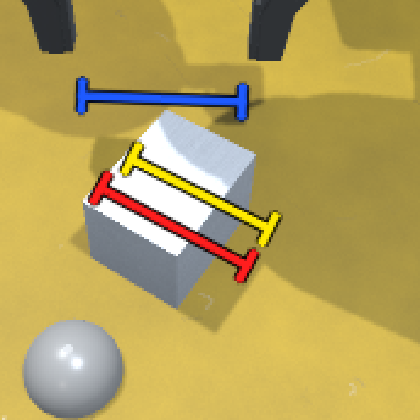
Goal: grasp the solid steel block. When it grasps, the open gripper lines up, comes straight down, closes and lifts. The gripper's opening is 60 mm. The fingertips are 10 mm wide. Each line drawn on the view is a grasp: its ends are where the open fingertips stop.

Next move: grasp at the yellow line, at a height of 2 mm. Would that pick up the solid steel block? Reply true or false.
true
